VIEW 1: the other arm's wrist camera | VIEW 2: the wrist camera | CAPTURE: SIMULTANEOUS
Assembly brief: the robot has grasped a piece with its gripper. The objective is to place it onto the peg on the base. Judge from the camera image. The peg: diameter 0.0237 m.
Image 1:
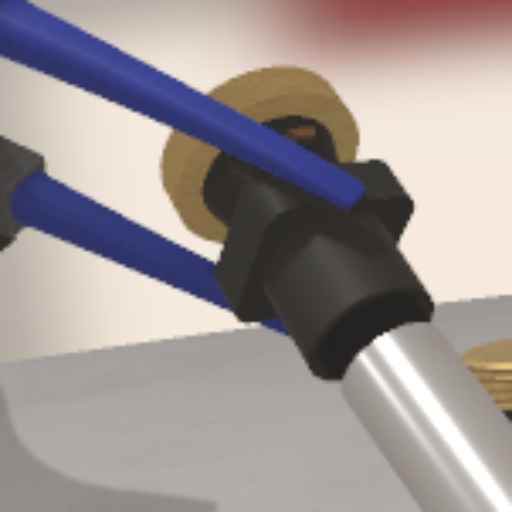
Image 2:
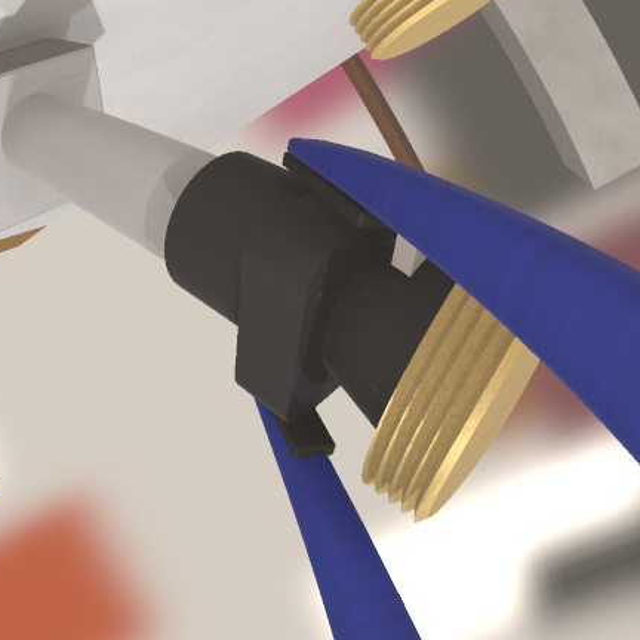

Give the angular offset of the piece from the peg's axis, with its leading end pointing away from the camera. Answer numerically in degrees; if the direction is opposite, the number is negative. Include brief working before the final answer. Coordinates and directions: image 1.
Leading end at [372, 336]
30 mm back along its center line: [309, 235]
If it were straight, that would be at [303, 242]
The difference has a component of 1.6 px nearer to the camera
At about 2.74 px/mm, that's 1.6 / 2.74 = 0.6 mm
Its back end leans asin(0.6 / 30) = 1° that way, so its leading end points further from the camera
Answer: +1
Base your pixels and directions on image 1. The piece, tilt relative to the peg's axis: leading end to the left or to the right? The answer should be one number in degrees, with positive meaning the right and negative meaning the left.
-4
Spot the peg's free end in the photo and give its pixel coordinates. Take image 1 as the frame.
[392, 364]
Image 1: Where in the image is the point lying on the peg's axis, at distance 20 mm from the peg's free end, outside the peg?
[343, 298]
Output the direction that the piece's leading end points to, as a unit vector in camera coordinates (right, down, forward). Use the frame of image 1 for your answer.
[0.47, 0.78, -0.42]
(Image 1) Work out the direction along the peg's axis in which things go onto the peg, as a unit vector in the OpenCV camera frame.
[0.52, 0.73, -0.44]
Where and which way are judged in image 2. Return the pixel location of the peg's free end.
[191, 208]
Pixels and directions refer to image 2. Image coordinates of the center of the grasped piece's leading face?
[219, 222]
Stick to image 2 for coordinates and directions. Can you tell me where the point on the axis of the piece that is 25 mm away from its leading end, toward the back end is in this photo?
[322, 280]
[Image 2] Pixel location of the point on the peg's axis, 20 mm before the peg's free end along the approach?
[263, 246]
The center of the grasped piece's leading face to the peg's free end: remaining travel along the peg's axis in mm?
8.3 mm
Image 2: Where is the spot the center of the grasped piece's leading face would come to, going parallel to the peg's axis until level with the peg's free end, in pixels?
[191, 208]
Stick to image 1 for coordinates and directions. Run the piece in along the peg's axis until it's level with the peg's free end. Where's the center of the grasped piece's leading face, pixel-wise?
[393, 364]
